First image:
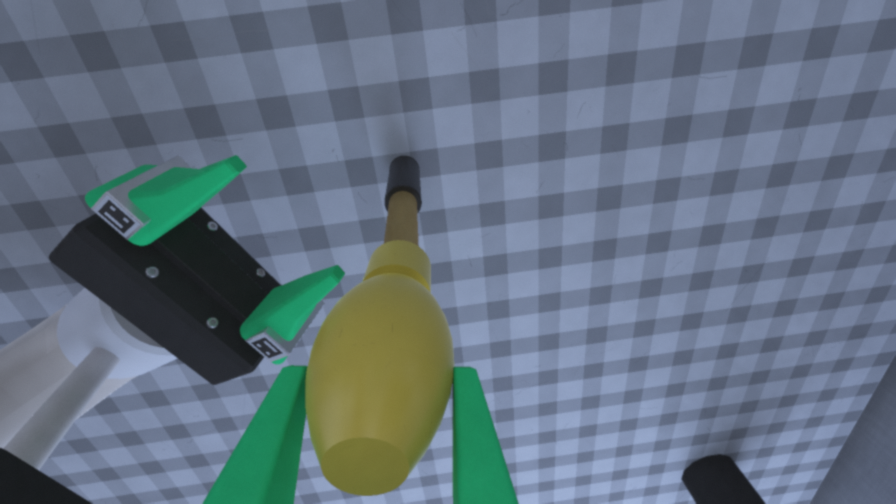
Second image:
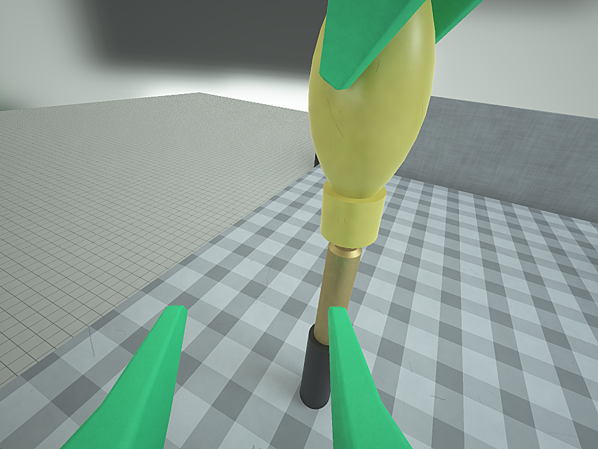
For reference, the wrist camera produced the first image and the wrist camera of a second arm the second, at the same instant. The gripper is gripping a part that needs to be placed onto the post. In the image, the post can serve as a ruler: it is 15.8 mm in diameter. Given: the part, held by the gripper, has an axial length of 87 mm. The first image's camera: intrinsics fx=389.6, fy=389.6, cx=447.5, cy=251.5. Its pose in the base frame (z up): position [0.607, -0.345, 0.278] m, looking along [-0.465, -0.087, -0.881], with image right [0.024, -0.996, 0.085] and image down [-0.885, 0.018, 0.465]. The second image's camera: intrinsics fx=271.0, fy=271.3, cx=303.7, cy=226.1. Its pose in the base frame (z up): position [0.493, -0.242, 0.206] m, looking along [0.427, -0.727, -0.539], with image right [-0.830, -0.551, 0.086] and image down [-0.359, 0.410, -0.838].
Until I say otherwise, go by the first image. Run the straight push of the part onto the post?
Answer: Not yet. Swing the part's rear end 3 deg right and 2 deg to the far side, pivoting on its leading end. Then slide it straight on.
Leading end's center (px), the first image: (400, 268)
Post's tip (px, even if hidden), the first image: (400, 260)
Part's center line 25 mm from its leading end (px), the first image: (394, 302)
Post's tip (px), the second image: (345, 243)
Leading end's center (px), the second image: (348, 231)
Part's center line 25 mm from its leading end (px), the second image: (355, 178)
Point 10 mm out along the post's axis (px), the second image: (349, 225)
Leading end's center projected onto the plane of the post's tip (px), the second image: (345, 243)
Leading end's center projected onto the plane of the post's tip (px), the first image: (400, 260)
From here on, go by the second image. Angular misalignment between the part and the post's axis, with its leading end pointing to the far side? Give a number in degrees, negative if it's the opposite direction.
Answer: 2
